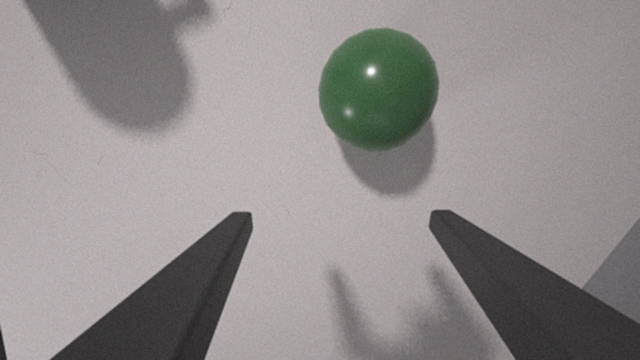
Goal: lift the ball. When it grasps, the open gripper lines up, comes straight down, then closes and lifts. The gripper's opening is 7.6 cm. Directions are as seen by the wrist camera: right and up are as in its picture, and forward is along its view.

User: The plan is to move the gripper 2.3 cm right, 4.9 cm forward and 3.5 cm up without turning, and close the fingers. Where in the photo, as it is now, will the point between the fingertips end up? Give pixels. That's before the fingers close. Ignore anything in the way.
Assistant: (373, 150)

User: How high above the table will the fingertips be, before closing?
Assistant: 4.4 cm

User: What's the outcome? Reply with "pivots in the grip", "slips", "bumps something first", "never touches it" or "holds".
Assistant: slips

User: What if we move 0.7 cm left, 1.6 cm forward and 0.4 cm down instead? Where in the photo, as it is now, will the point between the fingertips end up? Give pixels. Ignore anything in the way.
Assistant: (323, 222)

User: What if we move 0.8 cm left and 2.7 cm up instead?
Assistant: (322, 157)

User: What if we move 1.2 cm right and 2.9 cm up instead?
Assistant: (370, 151)

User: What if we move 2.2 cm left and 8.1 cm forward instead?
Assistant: (301, 203)
